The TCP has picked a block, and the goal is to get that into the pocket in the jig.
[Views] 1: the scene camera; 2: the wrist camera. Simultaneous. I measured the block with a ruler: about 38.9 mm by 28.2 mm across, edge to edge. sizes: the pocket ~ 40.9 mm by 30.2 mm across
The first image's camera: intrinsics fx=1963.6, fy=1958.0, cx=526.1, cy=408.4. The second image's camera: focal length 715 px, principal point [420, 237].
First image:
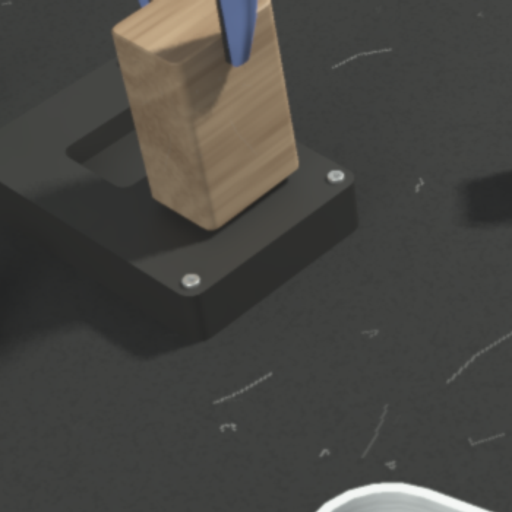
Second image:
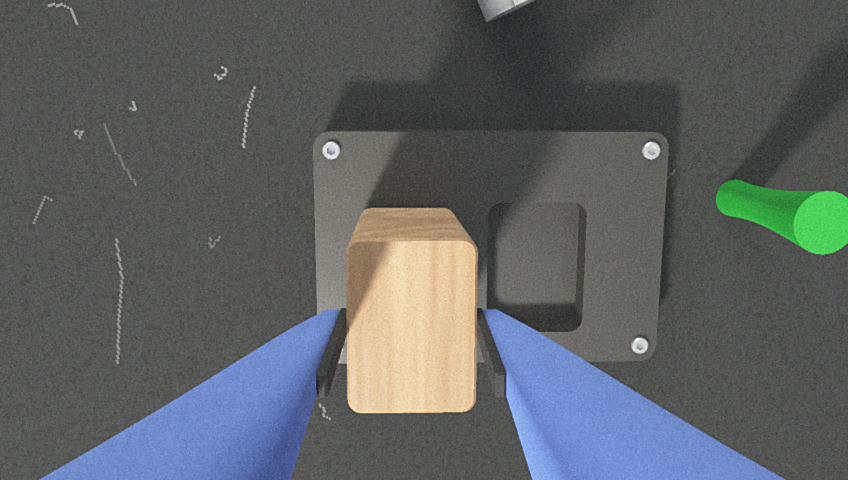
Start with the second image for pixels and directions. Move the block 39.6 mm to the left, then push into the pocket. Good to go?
No. That move goes the wrong way. Tilt the block's back end 2° toward the bottom of the picture, pivoting on its tip. Move the block 39.6 mm to the right. Then push it straight in.

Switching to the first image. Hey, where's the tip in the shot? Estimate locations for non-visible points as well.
[226, 180]

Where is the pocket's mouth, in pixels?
[140, 139]

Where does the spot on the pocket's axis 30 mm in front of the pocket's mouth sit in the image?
[124, 61]

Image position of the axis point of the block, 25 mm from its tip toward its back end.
[212, 117]

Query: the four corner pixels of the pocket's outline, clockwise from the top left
[59, 151], [155, 90], [220, 126], [123, 190]

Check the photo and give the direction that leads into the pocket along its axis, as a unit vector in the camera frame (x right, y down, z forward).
[0.02, 0.69, 0.72]

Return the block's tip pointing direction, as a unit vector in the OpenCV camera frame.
[0.05, 0.67, 0.74]

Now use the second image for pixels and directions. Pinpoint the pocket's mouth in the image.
[535, 268]

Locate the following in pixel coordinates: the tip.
[407, 271]

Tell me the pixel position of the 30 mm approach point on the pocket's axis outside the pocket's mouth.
[556, 293]

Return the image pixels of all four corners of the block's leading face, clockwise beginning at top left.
[362, 210], [452, 209], [451, 332], [363, 332]

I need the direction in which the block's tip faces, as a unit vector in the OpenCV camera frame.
[-0.03, -0.14, 0.99]

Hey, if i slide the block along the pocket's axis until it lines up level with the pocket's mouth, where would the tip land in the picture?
[407, 269]

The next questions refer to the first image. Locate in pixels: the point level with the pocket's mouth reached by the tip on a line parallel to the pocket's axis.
[227, 189]
